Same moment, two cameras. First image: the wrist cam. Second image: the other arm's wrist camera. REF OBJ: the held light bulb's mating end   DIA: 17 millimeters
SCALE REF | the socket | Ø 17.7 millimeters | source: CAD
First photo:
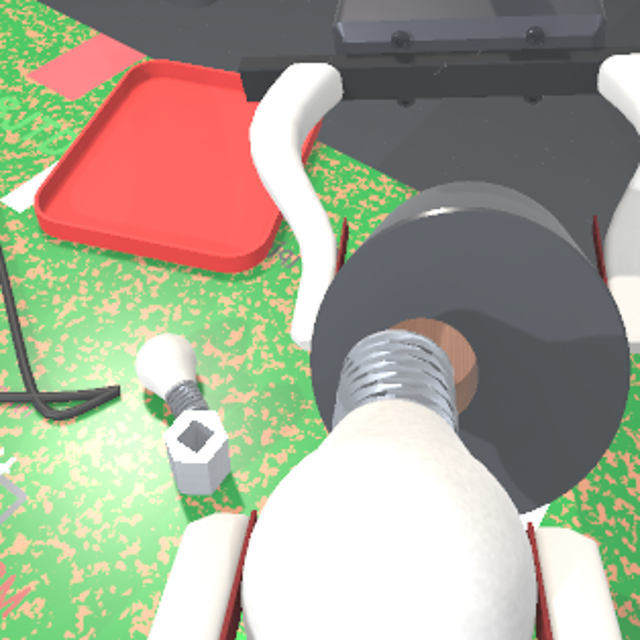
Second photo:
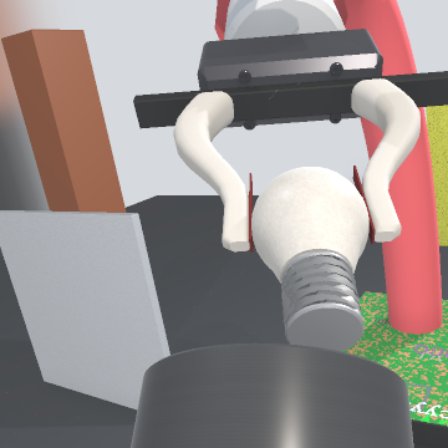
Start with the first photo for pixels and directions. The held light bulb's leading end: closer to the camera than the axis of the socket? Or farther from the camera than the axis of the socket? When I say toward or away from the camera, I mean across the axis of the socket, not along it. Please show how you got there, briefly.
The first photo: leading end at [397, 375], socket at [422, 372]
The second photo: leading end at [324, 333], socket at [309, 392]
Let g be the gap along the axis, d the offset away from the first photo's camera, and s the offset to the right in the first photo
s ≈ -3.7 mm
In the first photo it looks 1.3 mm out along the axis: 0.31 g + 0.95 d + 0.04 s = 1.3
In the second photo it looks 11.9 mm out along the axis: 0.96 g - 0.27 d - 0.05 s = 11.9
Solving: g = 11.6 mm, d = -2.3 mm
=> Closer

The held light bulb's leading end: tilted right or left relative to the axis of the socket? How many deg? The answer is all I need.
Left, 8 degrees

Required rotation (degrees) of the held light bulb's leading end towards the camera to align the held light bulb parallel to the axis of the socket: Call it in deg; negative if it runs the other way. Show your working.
If it were straight, the held light bulb would be seen about 19° from end-on
It's seen about 35° from end-on
Its back end leans 35 - 19 = 16° farther from the camera, so its leading end points closer to the camera
=> -16

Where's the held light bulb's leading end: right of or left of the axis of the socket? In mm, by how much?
Left, 3.7 mm

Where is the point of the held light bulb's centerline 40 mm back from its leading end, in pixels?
[388, 613]

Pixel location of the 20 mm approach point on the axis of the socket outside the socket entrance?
[413, 418]

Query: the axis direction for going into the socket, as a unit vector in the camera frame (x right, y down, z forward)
[0.10, -0.04, 0.99]

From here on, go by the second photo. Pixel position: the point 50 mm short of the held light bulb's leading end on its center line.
[305, 195]

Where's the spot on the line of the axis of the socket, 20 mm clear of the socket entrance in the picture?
[309, 301]

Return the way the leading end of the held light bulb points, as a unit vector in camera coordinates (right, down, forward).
[0.02, 0.65, -0.76]

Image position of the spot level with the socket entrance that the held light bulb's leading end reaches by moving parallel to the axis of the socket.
[325, 388]

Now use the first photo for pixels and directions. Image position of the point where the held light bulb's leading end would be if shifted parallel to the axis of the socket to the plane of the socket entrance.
[404, 353]
